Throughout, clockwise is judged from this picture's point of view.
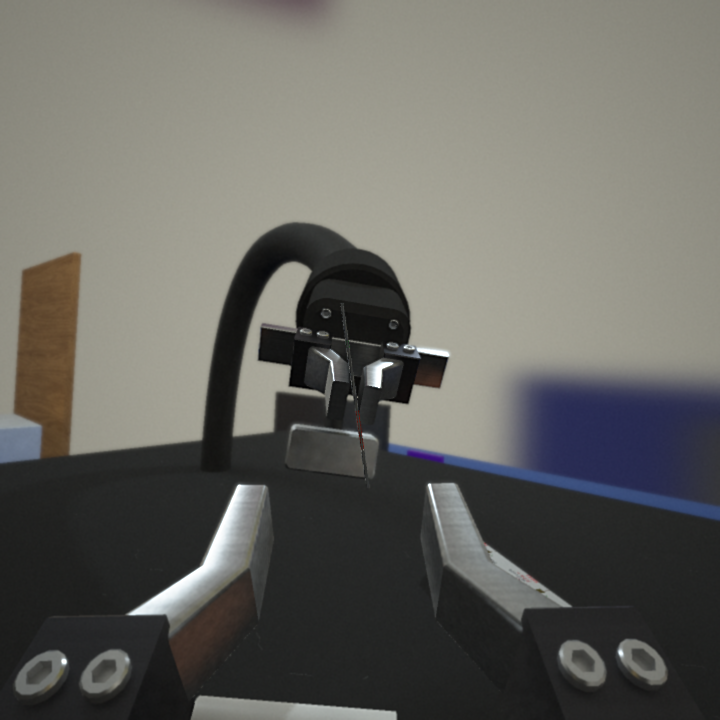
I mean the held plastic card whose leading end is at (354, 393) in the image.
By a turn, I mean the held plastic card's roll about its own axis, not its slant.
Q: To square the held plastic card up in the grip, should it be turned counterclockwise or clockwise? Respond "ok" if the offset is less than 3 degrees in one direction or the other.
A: clockwise
